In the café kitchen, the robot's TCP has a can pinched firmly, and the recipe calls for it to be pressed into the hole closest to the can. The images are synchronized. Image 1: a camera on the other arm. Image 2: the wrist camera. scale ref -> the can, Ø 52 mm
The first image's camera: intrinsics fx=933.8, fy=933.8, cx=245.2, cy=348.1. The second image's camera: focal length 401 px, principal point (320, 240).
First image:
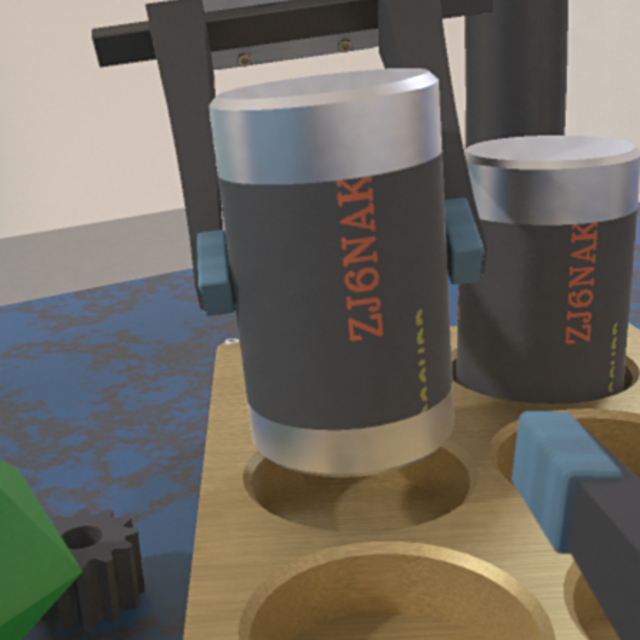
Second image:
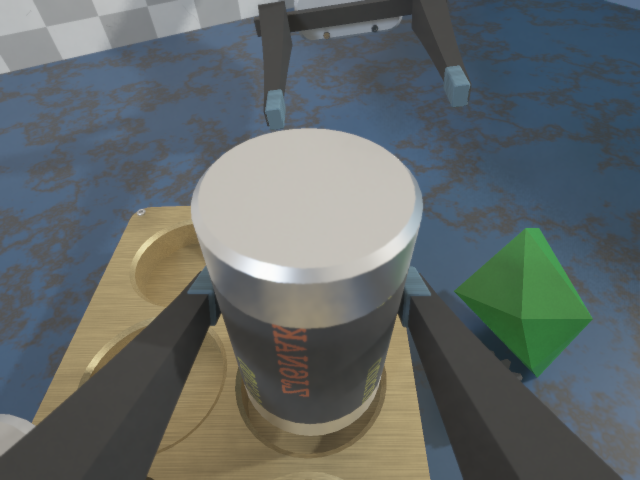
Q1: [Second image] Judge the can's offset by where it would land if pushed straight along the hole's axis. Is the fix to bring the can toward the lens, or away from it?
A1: Away from the lens, 1 mm.
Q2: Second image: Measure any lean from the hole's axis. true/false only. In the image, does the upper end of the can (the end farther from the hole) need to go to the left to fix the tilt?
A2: true
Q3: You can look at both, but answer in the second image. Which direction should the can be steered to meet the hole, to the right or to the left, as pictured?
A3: It should be steered to the left.
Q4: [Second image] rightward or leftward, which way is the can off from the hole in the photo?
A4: rightward
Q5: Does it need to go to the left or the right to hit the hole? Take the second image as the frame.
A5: left
